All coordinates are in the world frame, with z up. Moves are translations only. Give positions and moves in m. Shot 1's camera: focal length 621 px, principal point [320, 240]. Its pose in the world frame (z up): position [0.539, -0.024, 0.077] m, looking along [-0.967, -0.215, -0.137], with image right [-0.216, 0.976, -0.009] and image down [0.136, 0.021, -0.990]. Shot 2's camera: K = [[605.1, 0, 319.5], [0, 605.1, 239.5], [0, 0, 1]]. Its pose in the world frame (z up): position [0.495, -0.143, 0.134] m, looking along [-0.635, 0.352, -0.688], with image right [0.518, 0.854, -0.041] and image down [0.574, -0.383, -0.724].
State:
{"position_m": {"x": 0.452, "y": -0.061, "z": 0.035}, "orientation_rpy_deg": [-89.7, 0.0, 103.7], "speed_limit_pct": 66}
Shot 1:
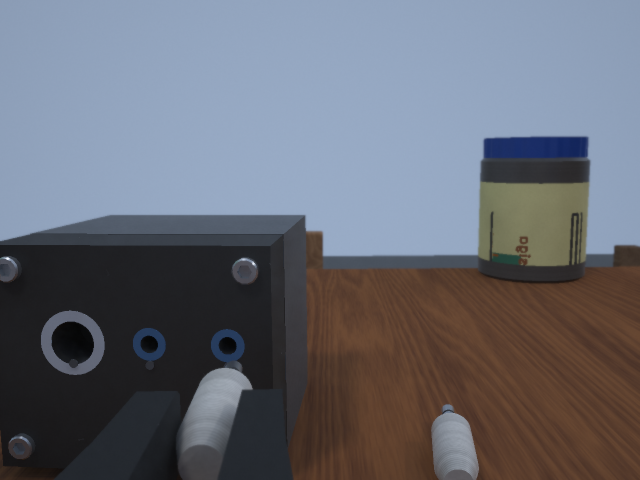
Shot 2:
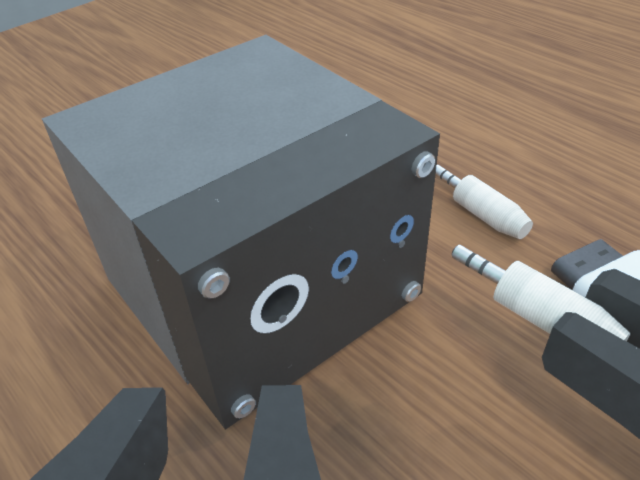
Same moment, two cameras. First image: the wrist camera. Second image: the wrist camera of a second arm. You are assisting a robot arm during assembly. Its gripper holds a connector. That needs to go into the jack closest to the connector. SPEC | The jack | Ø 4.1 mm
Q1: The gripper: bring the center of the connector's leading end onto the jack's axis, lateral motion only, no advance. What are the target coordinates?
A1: {"x": 0.453, "y": -0.065, "z": 0.036}

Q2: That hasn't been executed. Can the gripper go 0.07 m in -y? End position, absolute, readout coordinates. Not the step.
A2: {"x": 0.452, "y": -0.131, "z": 0.035}

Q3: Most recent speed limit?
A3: 66%
